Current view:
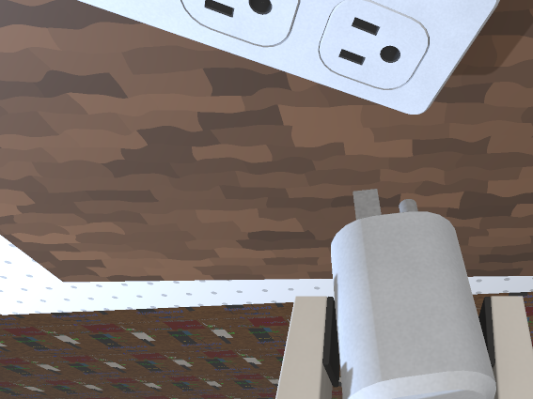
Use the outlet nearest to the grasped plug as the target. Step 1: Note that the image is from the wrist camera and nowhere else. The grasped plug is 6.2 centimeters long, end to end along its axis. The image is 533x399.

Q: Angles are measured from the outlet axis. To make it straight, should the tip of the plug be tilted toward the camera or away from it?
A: The tip should be tilted 11° toward the camera.
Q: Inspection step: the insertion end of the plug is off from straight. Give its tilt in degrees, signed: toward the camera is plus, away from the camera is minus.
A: -11°
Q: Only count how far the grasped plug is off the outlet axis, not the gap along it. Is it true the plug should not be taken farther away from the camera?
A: No
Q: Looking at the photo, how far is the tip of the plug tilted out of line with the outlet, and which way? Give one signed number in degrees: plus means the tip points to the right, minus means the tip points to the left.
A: -8°
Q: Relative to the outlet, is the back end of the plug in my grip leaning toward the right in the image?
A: Yes
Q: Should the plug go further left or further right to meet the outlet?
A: left
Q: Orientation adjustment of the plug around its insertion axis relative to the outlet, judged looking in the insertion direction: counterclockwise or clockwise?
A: clockwise
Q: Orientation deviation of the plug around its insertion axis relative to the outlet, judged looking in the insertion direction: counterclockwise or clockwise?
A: counterclockwise
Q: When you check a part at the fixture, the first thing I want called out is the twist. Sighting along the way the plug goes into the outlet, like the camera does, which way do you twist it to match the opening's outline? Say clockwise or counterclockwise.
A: clockwise
